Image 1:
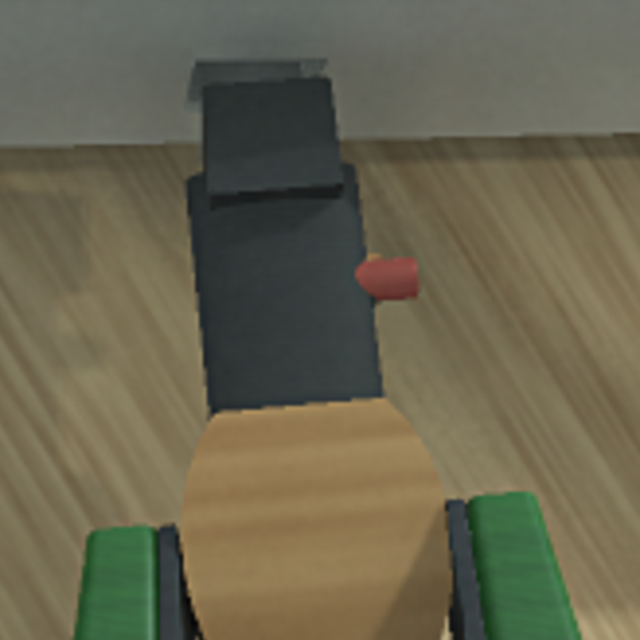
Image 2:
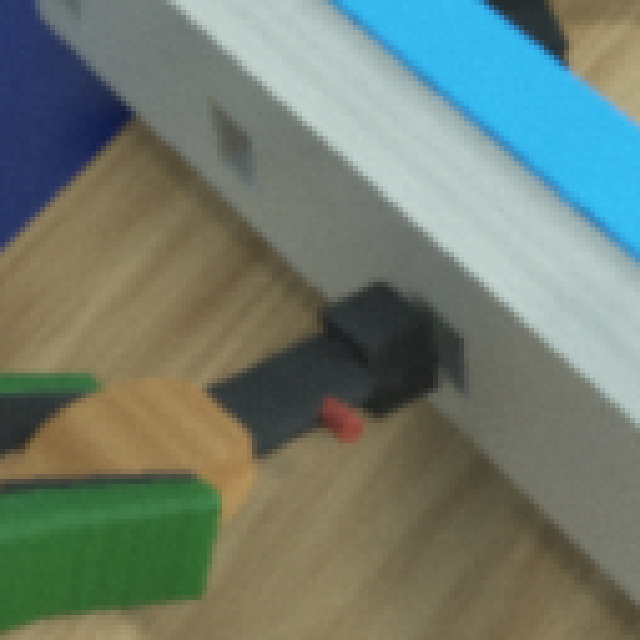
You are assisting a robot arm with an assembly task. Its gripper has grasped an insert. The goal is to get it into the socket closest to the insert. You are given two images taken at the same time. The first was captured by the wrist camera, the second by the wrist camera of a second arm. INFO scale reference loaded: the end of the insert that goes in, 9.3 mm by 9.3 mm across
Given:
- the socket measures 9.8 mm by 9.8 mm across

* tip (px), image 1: (263, 107)
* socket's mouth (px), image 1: (252, 87)
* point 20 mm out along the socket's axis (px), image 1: (274, 343)
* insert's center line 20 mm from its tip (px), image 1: (292, 368)
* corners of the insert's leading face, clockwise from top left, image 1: (203, 85), (327, 75), (318, 127), (202, 136)
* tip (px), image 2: (412, 332)
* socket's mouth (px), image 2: (439, 345)
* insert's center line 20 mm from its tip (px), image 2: (252, 412)
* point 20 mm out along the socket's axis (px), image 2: (281, 429)
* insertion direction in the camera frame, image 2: [0.82, -0.40, 0.42]
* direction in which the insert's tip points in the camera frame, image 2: [0.81, -0.37, 0.46]
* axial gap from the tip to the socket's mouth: 3.1 mm
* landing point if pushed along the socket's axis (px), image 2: (437, 320)
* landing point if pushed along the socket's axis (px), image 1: (259, 67)

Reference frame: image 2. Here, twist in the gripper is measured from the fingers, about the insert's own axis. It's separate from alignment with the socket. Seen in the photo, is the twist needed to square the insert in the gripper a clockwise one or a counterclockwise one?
It's a counterclockwise twist.

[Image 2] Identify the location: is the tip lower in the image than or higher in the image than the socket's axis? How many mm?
2.5 mm higher

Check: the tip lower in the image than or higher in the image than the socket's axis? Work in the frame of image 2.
higher

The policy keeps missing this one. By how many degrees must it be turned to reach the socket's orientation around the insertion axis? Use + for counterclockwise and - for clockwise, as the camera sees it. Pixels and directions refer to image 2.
-6°

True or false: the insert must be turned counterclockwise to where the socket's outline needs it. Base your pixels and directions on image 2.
False

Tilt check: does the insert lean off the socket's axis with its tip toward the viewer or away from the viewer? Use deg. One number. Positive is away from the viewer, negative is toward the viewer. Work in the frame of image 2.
3

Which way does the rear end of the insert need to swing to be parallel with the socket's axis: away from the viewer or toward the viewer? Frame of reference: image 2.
away

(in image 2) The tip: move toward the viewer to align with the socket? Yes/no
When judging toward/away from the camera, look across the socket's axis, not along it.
no

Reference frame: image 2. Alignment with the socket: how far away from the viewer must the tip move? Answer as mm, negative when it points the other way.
2.7
